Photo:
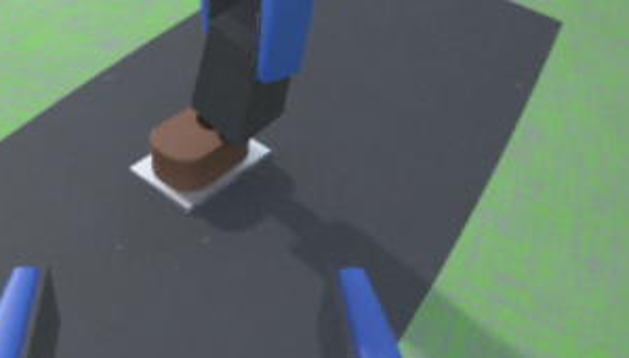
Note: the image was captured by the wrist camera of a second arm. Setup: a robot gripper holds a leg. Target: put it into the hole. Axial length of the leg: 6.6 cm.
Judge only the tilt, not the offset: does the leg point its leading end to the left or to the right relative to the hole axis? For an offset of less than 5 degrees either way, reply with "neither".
left

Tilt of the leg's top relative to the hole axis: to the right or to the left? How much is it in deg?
right, 6.0 degrees

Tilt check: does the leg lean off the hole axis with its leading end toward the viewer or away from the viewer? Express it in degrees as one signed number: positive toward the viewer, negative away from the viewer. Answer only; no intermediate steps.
-14.4

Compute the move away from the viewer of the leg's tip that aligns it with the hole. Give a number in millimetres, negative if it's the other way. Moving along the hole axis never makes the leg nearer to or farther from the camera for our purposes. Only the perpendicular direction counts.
12.3

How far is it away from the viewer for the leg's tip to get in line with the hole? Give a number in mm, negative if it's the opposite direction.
12.3

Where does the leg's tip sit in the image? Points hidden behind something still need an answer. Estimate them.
(231, 131)

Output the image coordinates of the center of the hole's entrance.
(216, 118)

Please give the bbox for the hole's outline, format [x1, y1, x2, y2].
[197, 107, 234, 130]

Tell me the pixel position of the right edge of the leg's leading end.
(247, 133)

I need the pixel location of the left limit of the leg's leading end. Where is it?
(215, 130)

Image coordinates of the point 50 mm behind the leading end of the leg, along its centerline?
(248, 54)

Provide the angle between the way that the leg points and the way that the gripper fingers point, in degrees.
15.6 degrees

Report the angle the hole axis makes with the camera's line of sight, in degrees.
52.8 degrees

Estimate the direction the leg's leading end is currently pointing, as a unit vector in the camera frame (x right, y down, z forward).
[-0.06, 0.48, 0.87]

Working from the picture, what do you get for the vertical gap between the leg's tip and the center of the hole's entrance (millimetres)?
2.1 mm

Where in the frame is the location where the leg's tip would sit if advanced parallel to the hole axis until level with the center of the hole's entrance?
(231, 135)

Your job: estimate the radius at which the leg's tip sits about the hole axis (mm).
14.4 mm
